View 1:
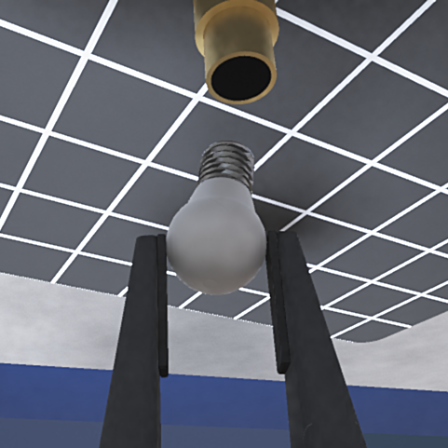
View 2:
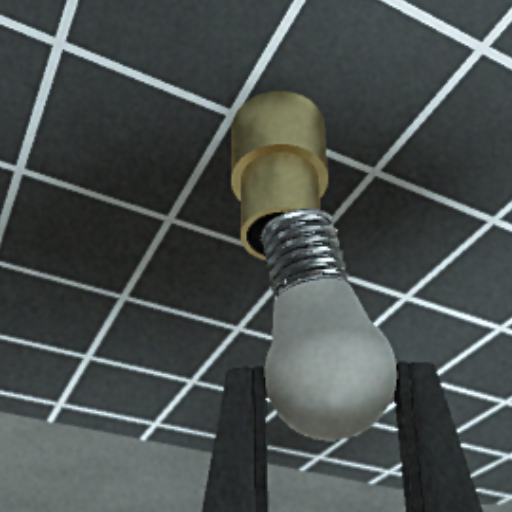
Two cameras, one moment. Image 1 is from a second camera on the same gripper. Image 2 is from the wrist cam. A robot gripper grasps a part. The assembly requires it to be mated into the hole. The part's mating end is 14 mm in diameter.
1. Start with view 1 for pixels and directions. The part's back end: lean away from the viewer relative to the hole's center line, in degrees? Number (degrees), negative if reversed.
-12
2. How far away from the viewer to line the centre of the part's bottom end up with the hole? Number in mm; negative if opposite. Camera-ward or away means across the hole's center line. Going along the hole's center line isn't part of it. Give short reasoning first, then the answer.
View 1: leading end at (228, 160), hole at (241, 79)
View 2: leading end at (296, 228), hole at (281, 236)
Let g be the gap along the axis, d the offset away from view 1's camera, and s the offset to the right in view 1
s ≈ -4.8 mm
In view 1 it looks 19.1 mm out along the axis: 0.71 g + 0.7 d + 0.02 s = 19.1
In view 2 it looks -1.3 mm out along the axis: 0.76 g - 0.64 d + 0.08 s = -1.3
Solving: g = 11.8 mm, d = 15.4 mm
Answer: -15.4
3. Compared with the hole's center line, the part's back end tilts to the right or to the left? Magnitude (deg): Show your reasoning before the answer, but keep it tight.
Leading end at (228, 160)
30 mm back along its center line: (215, 249)
If it were straight, that would be at (236, 264)
The difference has a component of 18.8 px to the left
At about 4.38 px/mm, that's 18.8 / 4.38 = 4.3 mm
Its back end leans asin(4.3 / 30) = 8° that way, so its leading end points to the right
Answer: left, 8°
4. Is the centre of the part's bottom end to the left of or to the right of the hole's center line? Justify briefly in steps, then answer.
Leading end at (228, 160), hole at (241, 79)
Gap along the axis ≈ 11.7 mm
Pushed straight in, it lands at (225, 124)
Its miss has a component of 19.2 px to the left
Scale that way ≈ 4.0 px/mm
Offset = 19.2 / 4.0 = 4.8 mm
Answer: left
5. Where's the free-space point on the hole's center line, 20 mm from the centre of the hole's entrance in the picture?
(247, 145)
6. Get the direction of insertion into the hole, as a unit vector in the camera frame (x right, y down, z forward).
[-0.02, -0.90, 0.44]
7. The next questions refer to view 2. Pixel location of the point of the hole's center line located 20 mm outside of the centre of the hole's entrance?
(283, 316)
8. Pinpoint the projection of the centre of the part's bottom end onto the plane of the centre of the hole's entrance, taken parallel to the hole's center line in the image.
(294, 179)
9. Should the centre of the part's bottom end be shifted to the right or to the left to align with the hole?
left
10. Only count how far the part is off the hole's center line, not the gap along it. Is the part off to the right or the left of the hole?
It's off to the right.
